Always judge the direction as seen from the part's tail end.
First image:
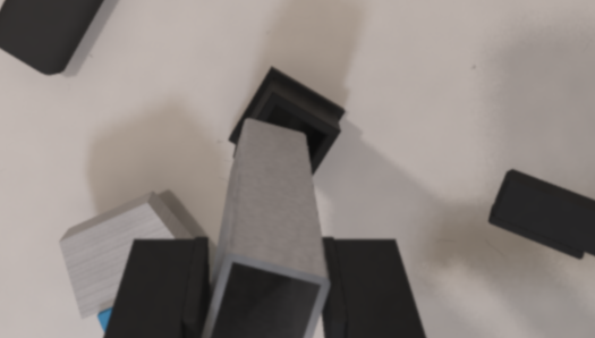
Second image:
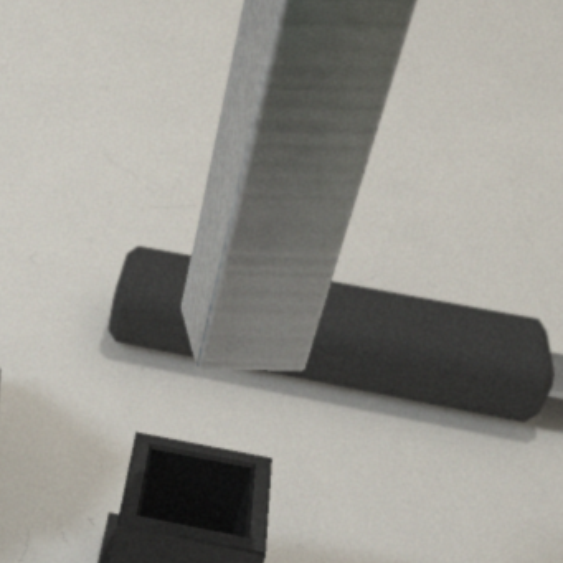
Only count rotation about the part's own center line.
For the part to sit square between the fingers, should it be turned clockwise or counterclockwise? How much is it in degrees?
15.6 degrees counterclockwise
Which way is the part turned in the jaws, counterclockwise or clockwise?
Clockwise
